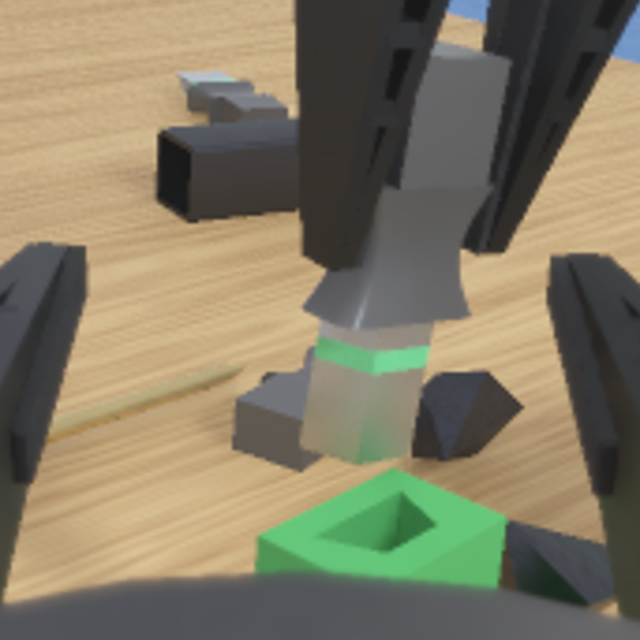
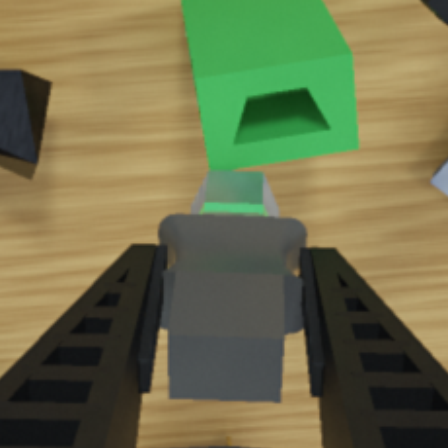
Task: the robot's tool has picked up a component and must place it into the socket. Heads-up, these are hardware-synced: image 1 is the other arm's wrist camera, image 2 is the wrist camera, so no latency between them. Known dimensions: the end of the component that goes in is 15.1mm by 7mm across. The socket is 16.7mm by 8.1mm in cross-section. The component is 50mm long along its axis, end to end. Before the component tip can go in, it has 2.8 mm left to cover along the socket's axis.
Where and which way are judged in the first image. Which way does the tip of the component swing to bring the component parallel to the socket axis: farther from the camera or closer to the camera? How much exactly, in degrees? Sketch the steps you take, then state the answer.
If it were straight, the component would be seen about 64° from end-on
It's seen about 70° from end-on
Its tail end leans 70 - 64 = 6° farther from the camera, so its tip points closer to the camera
Final answer: 6° farther

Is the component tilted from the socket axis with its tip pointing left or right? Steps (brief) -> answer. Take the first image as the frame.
Tip at [362, 450]
30 mm back along its center line: [405, 215]
If it were straight, that would be at [386, 219]
The difference has a component of 18.3 px right
At about 8.59 px/mm, that's 18.3 / 8.59 = 2.1 mm
Its tail end leans asin(2.1 / 30) = 4° that way, so its tip points left
Final answer: left

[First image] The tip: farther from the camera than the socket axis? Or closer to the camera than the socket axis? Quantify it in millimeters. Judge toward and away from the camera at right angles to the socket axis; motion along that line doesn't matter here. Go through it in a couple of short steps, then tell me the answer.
The first image: tip at [362, 450], socket at [385, 526]
The second image: tip at [235, 188], socket at [279, 115]
Let g be the gap along the axis, d the offset away from the first image's camera, and s the offset to the right in the first image
s ≈ -3.6 mm
In the first image it looks 8.8 mm out along the axis: 0.88 g + 0.48 d = 8.8
In the second image it looks -10.9 mm across the axis (right is positive): -0.92 d - 0.4 s = -10.9
Solving: g = 2.7 mm, d = 13.4 mm
Final answer: 13.4 mm farther

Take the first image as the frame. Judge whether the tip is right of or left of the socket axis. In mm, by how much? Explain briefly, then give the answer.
Tip at [362, 450], socket at [385, 526]
Gap along the axis ≈ 2.8 mm
Pushed straight in, it lands at [360, 470]
Its miss has a component of 30.0 px left
Scale that way ≈ 8.4 px/mm
Offset = 30.0 / 8.4 = 3.6 mm
Final answer: 3.6 mm left

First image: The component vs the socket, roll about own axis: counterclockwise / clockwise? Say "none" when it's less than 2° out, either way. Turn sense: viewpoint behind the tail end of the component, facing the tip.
clockwise

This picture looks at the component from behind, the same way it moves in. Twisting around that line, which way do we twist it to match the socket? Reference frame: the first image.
Counterclockwise.
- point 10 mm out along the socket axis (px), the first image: [393, 448]
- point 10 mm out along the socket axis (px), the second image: [288, 139]
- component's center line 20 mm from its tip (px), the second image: [232, 250]
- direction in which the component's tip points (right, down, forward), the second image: [0.04, -0.54, 0.84]
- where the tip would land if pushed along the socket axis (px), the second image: [233, 181]
